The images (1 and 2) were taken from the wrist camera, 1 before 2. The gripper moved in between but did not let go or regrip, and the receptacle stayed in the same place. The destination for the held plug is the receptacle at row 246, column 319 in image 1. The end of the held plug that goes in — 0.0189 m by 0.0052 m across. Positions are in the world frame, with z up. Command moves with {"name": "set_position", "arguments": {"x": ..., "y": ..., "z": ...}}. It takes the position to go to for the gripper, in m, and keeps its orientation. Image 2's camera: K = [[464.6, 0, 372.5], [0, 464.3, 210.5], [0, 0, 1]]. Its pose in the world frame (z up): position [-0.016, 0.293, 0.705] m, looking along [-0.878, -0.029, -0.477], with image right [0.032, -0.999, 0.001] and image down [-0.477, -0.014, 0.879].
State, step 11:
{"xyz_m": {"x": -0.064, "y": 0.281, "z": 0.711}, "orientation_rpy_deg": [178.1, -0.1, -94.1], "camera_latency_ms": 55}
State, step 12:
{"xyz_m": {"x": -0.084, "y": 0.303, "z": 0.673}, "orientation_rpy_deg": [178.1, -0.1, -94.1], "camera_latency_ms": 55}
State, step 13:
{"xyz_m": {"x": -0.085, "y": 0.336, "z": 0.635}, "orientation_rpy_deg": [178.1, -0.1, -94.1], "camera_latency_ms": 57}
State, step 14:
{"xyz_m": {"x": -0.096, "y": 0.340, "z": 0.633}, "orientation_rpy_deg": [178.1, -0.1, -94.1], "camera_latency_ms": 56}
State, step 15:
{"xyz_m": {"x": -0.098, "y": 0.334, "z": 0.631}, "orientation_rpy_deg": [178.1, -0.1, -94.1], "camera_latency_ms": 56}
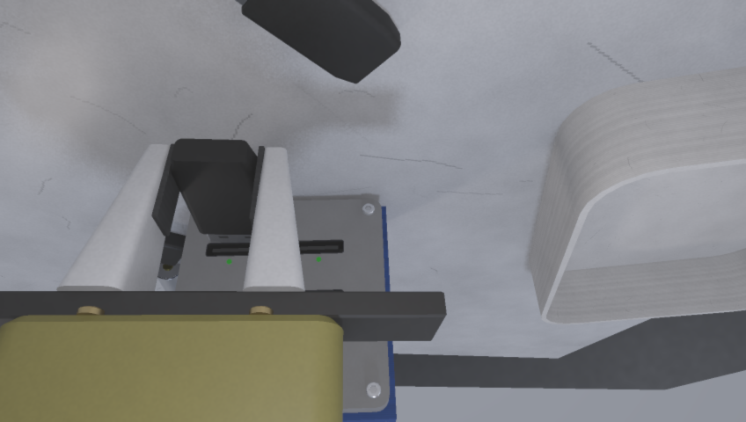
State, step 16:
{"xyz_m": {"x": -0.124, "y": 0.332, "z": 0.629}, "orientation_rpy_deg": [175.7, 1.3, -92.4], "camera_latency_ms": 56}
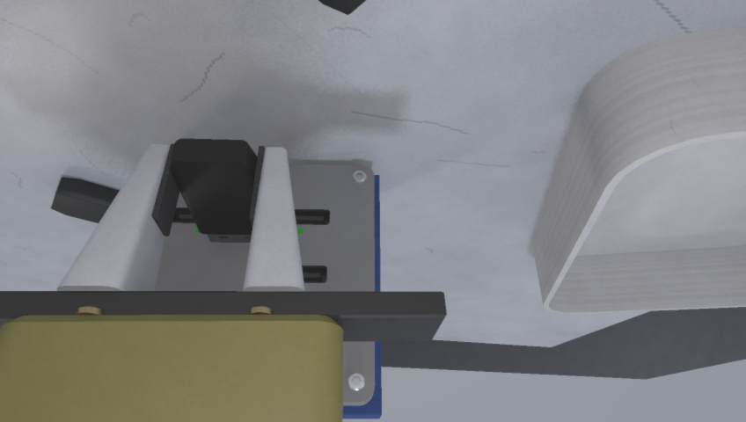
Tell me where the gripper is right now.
{"x": -0.124, "y": 0.332, "z": 0.629}
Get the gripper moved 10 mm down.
{"name": "set_position", "arguments": {"x": -0.124, "y": 0.332, "z": 0.619}}
